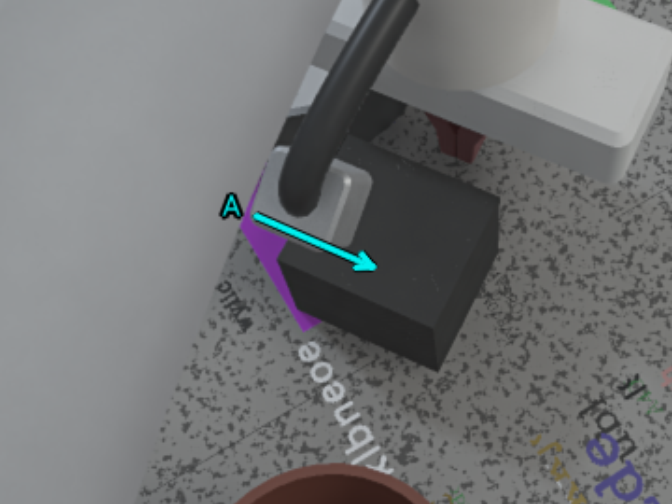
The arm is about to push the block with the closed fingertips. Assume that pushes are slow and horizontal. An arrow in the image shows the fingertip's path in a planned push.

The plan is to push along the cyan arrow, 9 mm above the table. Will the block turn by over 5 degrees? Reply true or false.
false
